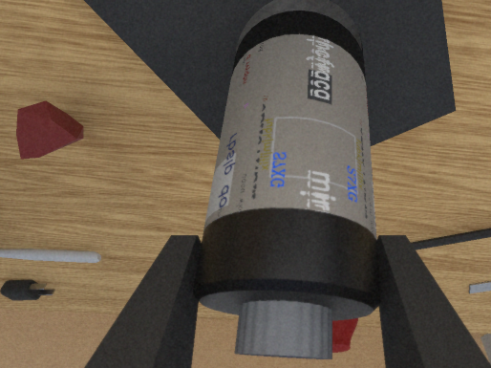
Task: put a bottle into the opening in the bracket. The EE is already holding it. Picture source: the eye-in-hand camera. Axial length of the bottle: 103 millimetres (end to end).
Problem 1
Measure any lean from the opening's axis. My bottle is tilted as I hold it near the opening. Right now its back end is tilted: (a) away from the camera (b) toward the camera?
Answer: a

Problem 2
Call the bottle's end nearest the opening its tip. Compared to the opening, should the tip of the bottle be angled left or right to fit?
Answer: Left.

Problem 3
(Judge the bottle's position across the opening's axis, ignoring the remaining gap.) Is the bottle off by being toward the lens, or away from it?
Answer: Toward the lens, 1.5 mm.
